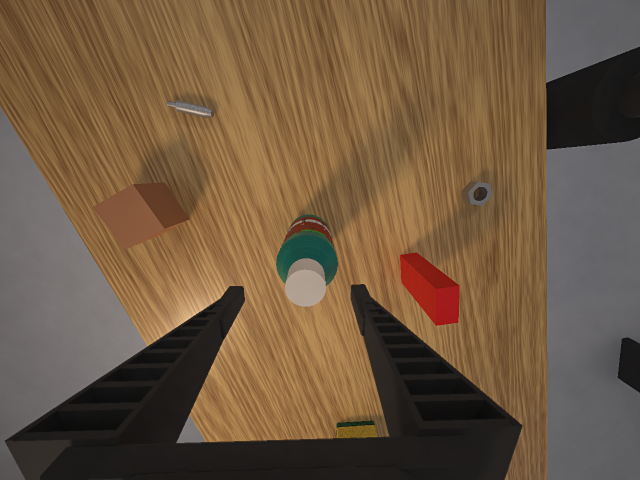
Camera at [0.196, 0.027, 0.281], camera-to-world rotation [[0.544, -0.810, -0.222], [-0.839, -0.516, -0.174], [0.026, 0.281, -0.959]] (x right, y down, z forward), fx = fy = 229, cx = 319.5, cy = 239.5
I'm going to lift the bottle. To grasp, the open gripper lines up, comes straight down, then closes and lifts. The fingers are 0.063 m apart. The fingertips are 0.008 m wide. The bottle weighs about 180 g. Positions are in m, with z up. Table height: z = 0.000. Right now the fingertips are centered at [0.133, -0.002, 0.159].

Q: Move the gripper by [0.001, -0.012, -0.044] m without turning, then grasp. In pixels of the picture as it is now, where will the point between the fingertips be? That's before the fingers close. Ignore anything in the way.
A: [315, 270]

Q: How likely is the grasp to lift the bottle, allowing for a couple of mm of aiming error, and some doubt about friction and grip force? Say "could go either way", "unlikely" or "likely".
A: likely
